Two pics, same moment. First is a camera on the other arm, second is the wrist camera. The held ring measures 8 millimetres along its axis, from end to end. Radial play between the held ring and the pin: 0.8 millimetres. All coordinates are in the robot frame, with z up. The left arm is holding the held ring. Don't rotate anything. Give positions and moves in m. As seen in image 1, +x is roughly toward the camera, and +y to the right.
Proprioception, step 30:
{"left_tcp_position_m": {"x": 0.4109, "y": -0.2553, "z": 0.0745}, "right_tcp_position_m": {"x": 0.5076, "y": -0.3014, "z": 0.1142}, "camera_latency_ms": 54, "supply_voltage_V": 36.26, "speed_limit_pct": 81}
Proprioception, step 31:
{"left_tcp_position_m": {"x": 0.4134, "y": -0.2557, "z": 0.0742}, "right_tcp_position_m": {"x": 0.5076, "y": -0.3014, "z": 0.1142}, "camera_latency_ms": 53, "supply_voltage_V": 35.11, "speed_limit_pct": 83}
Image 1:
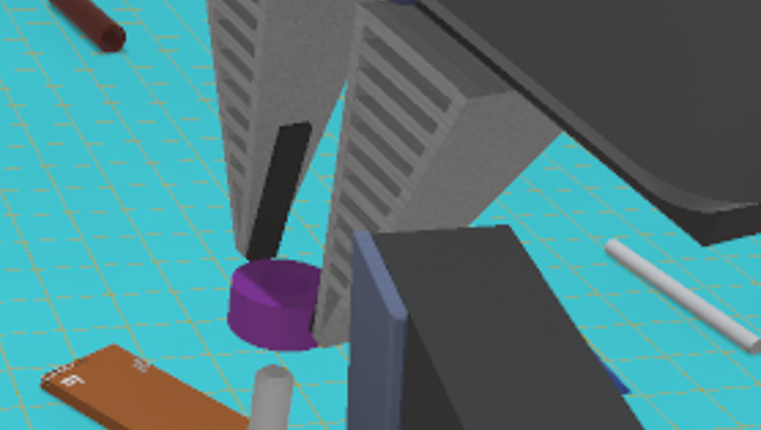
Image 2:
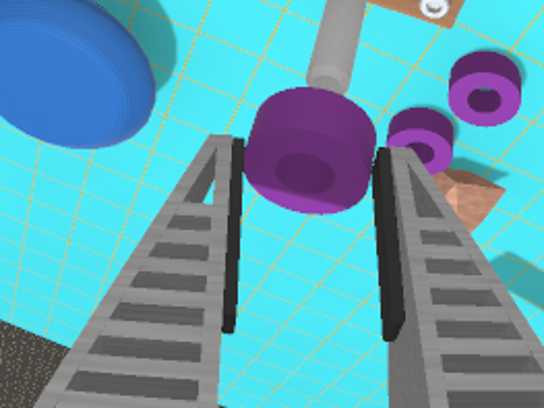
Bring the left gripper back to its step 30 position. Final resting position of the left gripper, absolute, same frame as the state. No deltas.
{"x": 0.4109, "y": -0.2553, "z": 0.0745}
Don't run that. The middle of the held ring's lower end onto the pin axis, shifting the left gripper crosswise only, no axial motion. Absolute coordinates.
{"x": 0.4132, "y": -0.2553, "z": 0.0742}
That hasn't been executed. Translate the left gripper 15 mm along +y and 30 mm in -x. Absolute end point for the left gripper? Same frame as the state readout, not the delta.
{"x": 0.3834, "y": -0.2407, "z": 0.0742}
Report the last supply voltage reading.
35.11 V
